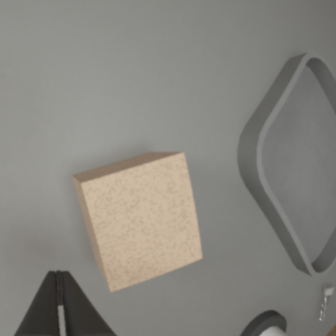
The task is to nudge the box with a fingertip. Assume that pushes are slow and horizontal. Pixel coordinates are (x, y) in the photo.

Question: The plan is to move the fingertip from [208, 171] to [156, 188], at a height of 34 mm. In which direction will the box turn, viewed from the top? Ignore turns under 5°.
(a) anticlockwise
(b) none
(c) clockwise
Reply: a
